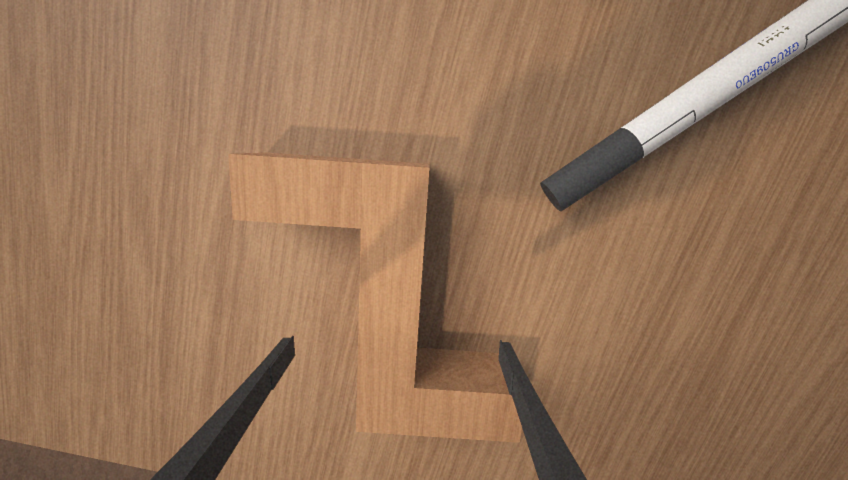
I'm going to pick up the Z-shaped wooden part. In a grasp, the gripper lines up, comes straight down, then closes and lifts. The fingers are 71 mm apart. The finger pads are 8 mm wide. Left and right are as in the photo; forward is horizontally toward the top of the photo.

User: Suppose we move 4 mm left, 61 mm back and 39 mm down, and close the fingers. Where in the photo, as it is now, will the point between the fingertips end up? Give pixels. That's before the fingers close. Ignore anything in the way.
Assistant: [397, 415]

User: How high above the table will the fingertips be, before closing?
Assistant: 22 mm

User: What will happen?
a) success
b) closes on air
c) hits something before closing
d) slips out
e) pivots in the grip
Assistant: c

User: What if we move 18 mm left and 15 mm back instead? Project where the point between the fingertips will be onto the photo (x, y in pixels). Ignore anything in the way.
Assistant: [347, 385]

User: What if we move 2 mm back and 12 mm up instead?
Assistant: [393, 374]

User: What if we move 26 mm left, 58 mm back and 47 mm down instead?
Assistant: [356, 398]

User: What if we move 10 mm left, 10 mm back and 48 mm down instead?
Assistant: [384, 311]

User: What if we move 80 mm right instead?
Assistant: [629, 349]

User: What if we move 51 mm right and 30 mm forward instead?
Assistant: [552, 266]

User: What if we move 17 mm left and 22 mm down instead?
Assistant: [360, 318]
